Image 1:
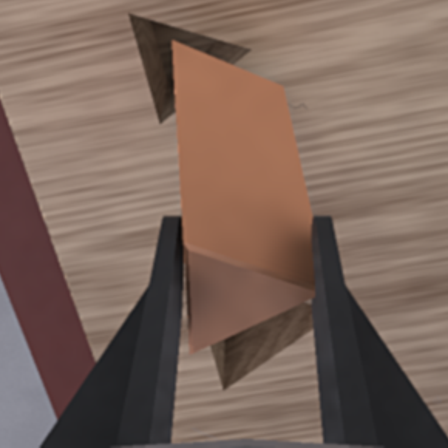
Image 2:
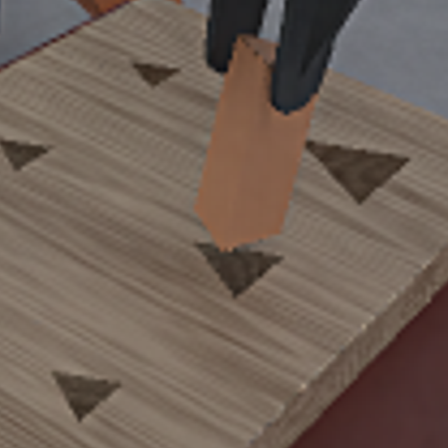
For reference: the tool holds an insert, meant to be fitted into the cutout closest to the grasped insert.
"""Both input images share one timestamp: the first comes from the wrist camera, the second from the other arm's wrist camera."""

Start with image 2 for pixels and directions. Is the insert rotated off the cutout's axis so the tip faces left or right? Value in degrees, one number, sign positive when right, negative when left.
-1.0

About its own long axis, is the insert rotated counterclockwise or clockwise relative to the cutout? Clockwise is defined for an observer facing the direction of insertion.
Clockwise

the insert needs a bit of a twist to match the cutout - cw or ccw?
ccw

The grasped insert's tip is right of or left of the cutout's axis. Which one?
Left

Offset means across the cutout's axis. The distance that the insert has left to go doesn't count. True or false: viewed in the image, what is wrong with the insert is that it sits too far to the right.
False

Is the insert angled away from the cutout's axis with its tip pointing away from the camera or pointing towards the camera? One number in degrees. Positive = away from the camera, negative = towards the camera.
-11.1

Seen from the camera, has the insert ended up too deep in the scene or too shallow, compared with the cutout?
Too deep

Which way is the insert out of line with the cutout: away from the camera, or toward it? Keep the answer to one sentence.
It is out of line away from the camera.

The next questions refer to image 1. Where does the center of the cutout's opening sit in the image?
(180, 63)

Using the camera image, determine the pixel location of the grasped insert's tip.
(211, 88)

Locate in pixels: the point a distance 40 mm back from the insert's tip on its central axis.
(233, 286)

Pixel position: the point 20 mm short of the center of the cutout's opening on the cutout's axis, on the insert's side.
(170, 124)

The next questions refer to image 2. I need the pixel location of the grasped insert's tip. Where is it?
(231, 232)

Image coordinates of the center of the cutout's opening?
(237, 264)

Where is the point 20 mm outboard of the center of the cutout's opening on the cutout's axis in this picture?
(255, 189)

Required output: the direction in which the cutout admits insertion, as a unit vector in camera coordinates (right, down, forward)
[-0.10, 0.79, 0.61]

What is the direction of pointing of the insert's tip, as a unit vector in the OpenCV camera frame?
[-0.16, 0.88, 0.45]

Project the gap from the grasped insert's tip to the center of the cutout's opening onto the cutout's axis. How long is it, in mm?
4.6 mm

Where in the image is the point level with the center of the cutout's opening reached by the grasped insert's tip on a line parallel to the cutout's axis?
(227, 249)

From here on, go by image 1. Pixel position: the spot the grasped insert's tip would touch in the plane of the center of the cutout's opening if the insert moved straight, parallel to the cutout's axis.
(212, 75)
